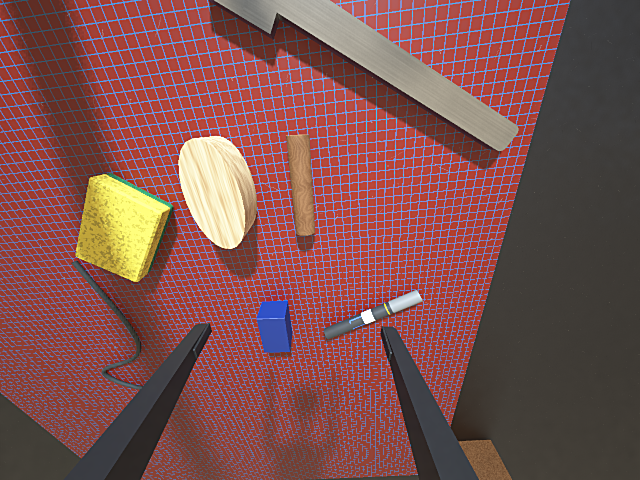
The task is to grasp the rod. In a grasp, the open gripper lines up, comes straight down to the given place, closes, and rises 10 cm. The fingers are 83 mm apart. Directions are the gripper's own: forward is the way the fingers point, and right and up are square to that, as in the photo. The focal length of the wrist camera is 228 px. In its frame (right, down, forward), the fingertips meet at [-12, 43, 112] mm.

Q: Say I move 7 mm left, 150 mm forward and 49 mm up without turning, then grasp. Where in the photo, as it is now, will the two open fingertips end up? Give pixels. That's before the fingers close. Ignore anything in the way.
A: [259, 169] and [344, 171]

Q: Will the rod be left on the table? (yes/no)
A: no
